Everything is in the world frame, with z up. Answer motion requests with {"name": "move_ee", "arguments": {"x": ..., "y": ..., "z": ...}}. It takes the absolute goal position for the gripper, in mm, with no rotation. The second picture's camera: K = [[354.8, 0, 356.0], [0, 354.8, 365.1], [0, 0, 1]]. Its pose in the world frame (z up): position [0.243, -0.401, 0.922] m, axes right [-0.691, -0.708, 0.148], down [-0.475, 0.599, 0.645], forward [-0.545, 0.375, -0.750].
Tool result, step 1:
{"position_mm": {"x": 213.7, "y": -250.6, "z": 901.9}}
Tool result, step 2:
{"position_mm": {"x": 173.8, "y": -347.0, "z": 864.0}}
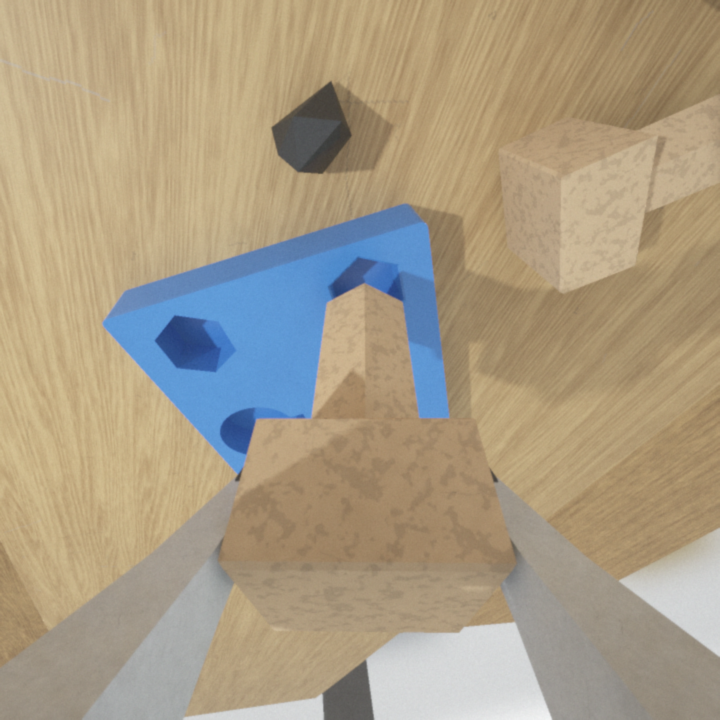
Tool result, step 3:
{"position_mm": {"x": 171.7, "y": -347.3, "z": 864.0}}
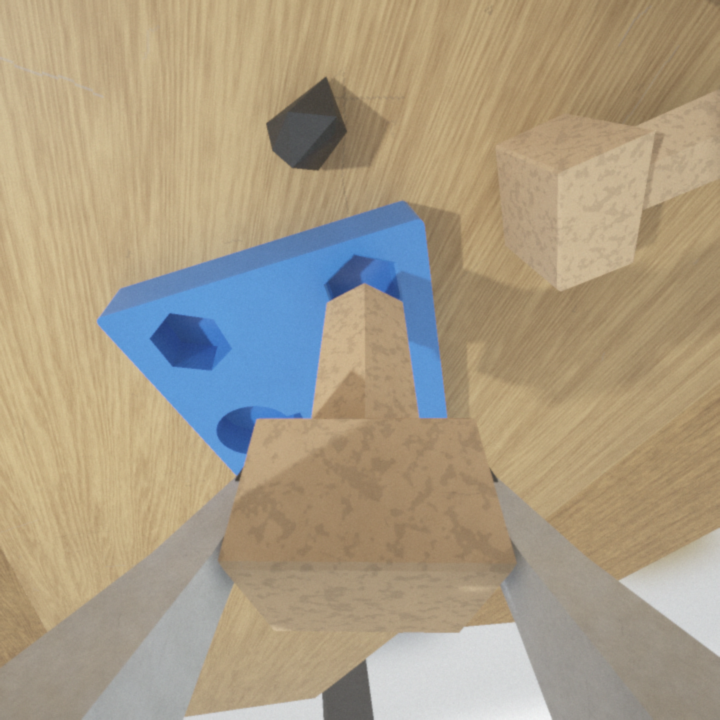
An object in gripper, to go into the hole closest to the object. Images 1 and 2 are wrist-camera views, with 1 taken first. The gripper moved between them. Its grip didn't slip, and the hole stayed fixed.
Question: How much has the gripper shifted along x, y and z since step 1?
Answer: {"x": -42.0, "y": -96.7, "z": -37.9}
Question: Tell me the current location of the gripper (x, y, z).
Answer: {"x": 171.7, "y": -347.3, "z": 864.0}
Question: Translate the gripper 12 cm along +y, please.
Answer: {"name": "move_ee", "arguments": {"x": 171.7, "y": -227.3, "z": 864.0}}
